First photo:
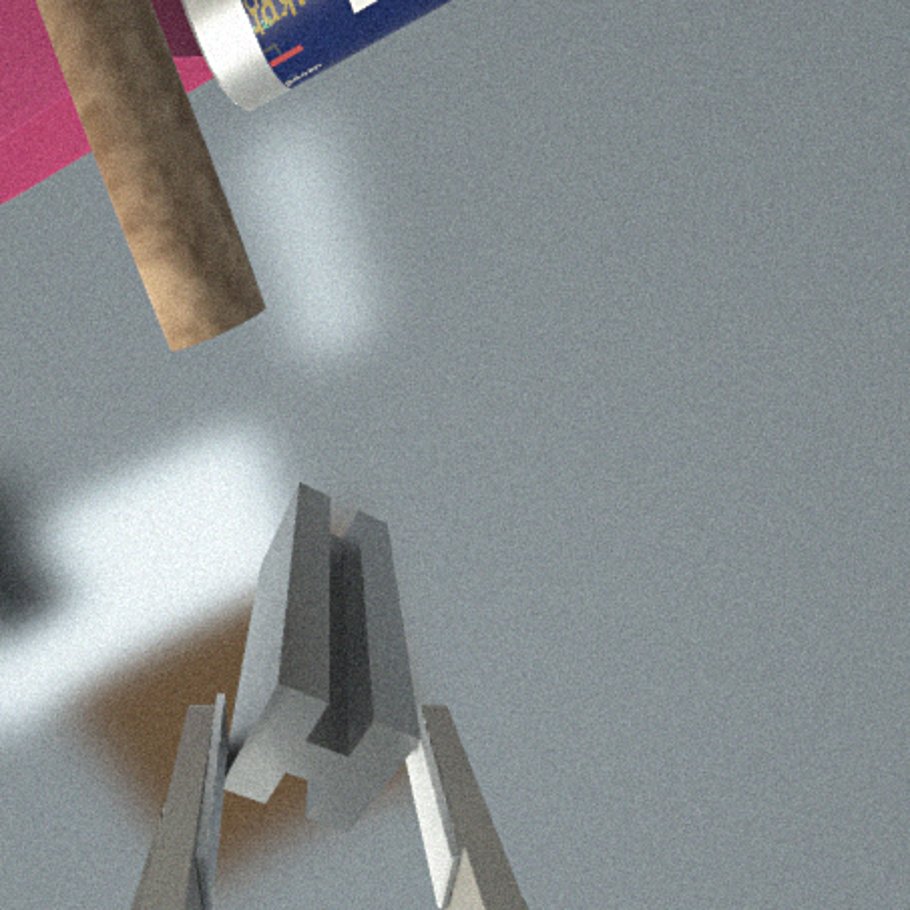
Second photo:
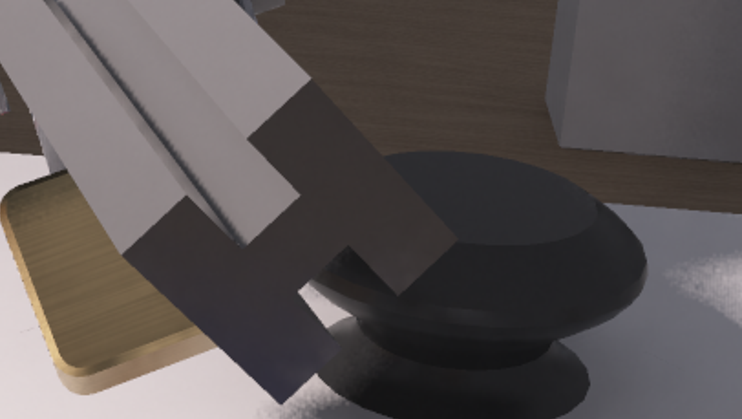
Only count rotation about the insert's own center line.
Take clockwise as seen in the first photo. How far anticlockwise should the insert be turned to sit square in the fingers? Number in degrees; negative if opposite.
24
